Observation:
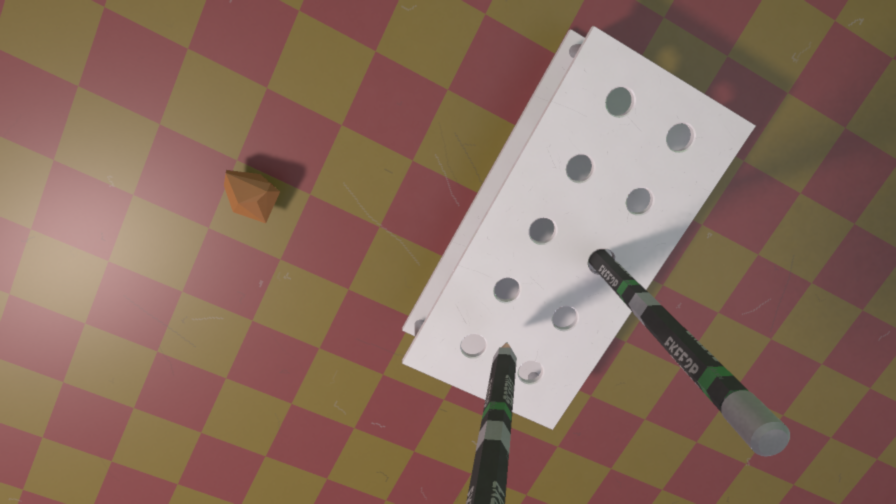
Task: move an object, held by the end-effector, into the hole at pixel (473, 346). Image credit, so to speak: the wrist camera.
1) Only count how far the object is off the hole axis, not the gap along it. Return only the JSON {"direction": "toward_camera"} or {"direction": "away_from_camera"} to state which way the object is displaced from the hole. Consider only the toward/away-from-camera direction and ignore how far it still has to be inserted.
{"direction": "toward_camera"}
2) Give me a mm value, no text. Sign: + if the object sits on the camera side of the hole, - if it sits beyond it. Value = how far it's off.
2.2
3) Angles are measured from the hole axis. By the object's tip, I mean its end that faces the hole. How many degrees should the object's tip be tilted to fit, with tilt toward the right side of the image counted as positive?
-10°
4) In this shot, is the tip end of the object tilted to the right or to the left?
It's tilted to the right.
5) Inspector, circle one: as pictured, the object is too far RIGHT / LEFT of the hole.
Right
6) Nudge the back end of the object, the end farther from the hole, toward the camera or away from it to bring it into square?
Away from it
